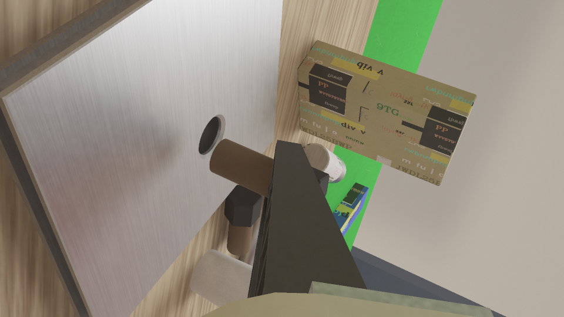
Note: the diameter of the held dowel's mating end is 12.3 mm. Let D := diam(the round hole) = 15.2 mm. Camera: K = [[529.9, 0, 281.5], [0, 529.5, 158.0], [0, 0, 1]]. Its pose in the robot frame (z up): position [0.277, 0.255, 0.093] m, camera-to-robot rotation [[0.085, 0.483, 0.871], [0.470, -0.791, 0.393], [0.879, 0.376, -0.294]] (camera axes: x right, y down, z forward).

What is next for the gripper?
Shift the held dowel 5.0 mm up in the image and 13.7 mm away from the camera. Then slide it straight in.
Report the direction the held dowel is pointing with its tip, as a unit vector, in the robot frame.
[0.01, 0.01, -1.00]
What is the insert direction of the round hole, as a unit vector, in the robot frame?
[0.00, 0.00, -1.00]
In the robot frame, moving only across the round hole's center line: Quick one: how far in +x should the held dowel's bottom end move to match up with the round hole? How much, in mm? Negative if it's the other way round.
+10.8
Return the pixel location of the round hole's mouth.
[212, 137]
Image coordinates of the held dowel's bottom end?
[219, 155]
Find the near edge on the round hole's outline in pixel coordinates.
[204, 133]
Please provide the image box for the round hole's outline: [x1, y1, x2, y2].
[200, 117, 223, 156]
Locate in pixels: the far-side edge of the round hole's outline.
[220, 140]
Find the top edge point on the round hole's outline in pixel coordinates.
[220, 118]
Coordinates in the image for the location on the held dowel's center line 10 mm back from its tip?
[245, 166]
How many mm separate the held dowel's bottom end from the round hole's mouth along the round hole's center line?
11.6 mm
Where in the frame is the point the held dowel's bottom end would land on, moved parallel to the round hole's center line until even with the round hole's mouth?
[191, 142]
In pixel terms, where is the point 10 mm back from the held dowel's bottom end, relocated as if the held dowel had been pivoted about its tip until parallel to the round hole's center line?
[245, 166]
